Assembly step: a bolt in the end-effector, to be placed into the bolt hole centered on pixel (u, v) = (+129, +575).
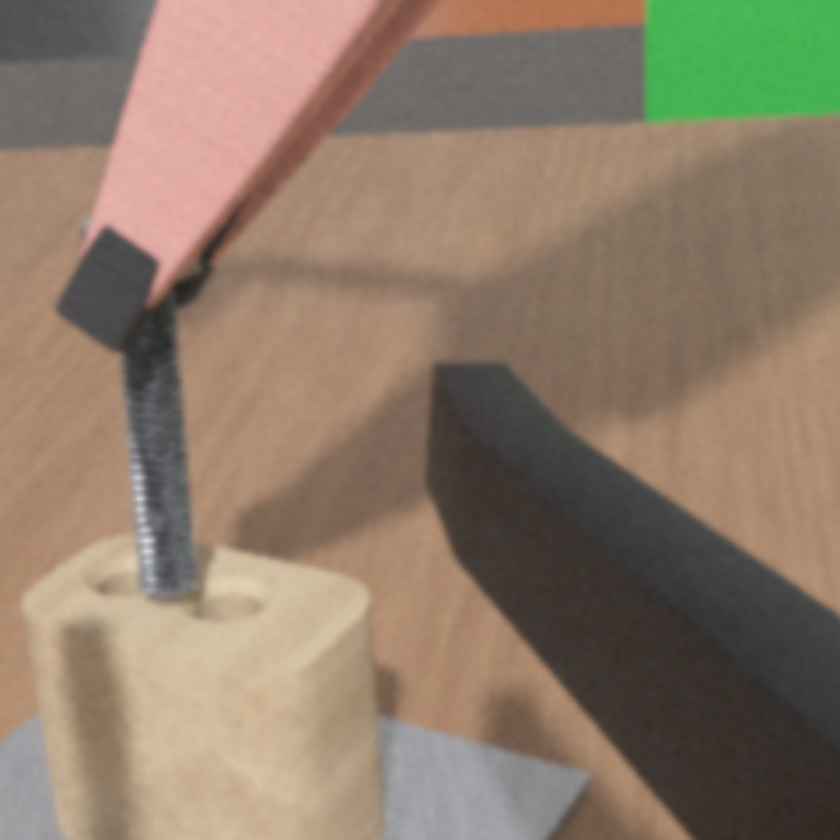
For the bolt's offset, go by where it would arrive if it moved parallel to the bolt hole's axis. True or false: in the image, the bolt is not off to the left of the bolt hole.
True
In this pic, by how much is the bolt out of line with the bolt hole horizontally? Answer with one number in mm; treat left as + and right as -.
-6.3 mm
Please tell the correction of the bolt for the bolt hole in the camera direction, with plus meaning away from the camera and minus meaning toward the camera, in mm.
+11.2 mm
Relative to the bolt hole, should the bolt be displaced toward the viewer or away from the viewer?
Away from the viewer
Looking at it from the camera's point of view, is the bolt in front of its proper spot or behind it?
front
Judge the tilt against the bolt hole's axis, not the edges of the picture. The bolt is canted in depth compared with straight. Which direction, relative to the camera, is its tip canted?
Toward the camera
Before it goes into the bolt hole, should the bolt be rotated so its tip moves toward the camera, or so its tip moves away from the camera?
It should be rotated so its tip moves away from the camera.
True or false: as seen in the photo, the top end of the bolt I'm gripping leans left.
False
